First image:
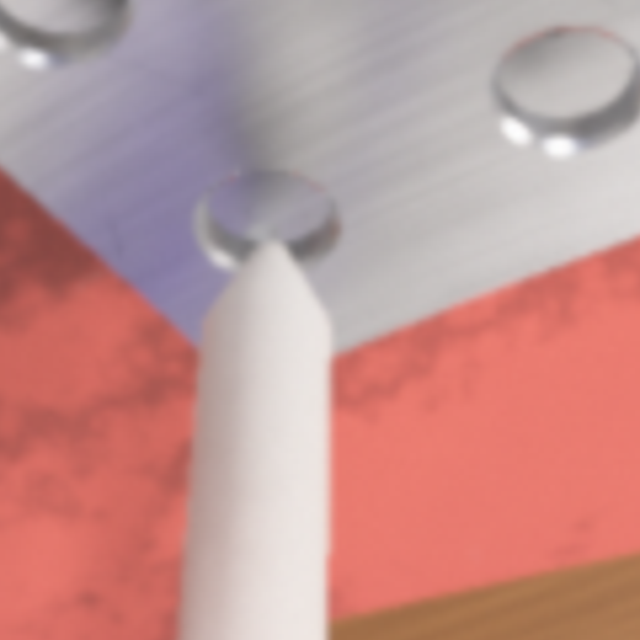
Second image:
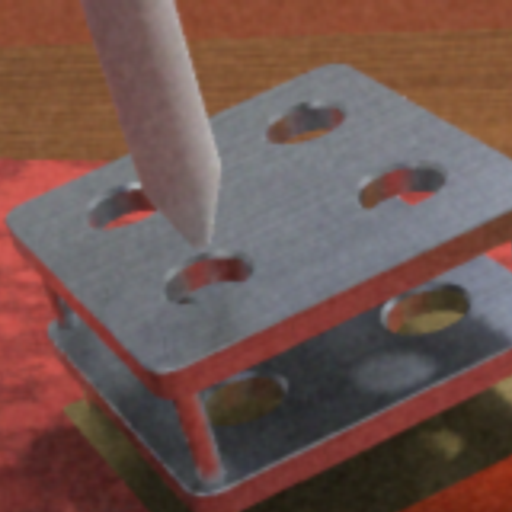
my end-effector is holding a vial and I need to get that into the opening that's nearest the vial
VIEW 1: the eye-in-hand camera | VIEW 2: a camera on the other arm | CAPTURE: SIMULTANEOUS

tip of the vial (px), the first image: [270, 252]
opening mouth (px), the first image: [267, 225]
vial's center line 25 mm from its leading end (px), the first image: [262, 411]
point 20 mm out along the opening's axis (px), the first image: [260, 339]
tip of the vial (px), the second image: [201, 243]
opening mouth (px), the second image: [206, 276]
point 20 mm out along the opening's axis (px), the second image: [176, 175]
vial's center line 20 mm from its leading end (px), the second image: [169, 141]
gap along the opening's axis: 6.1 mm
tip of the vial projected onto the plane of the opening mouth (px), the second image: [210, 273]
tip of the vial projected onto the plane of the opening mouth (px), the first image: [272, 219]

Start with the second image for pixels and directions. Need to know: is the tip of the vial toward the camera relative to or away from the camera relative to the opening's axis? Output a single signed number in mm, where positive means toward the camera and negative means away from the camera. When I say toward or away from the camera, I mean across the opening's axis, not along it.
-0.7

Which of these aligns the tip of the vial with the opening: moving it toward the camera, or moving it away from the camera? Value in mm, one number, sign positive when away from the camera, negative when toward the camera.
-0.7

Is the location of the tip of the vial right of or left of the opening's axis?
right

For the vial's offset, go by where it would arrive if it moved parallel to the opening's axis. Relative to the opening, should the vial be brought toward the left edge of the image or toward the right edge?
It should be brought toward the left edge.

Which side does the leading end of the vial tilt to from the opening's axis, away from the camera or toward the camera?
away

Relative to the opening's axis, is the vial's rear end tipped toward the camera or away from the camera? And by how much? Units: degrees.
2 deg toward
